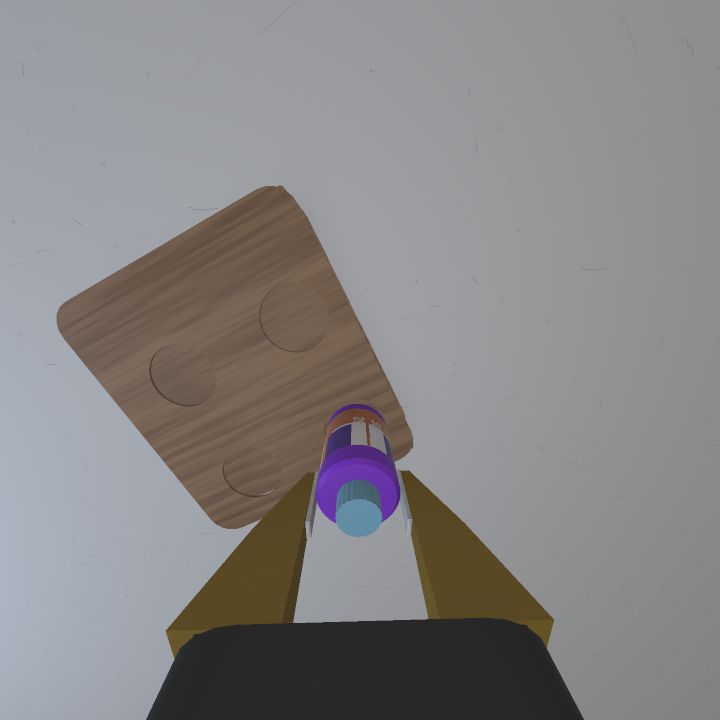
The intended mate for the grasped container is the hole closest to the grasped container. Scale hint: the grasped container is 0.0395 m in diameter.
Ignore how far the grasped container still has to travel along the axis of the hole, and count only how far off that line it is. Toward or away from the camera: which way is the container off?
Away from the camera

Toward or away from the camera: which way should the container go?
Toward the camera

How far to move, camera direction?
2 mm toward the camera.

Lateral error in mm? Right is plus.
2 mm

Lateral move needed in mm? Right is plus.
-2 mm
